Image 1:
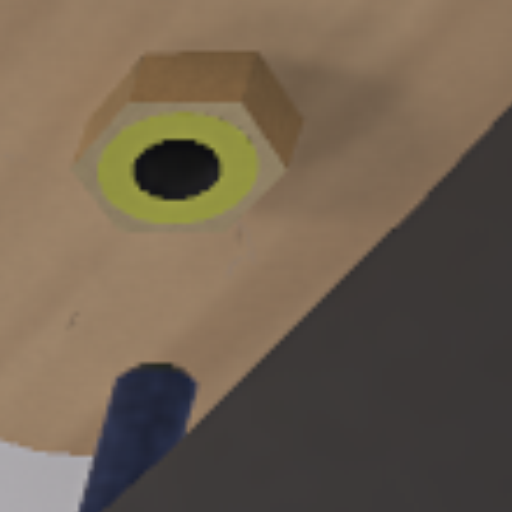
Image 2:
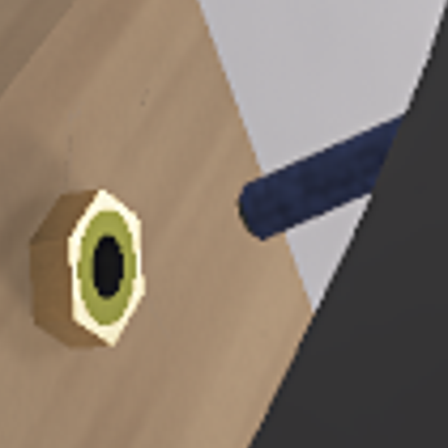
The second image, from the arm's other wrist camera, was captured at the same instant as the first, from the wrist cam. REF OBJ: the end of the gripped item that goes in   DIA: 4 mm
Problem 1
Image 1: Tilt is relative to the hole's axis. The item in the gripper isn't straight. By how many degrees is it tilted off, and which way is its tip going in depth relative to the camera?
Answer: 17°, tip toward the camera

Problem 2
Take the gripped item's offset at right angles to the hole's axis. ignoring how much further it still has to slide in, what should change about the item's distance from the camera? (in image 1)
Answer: make it closer

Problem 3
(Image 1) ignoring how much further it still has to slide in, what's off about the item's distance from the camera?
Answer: it's too far

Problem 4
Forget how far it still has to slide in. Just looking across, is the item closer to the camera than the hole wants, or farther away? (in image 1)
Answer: farther away

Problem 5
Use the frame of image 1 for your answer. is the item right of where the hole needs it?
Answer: yes

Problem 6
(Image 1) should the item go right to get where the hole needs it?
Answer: no
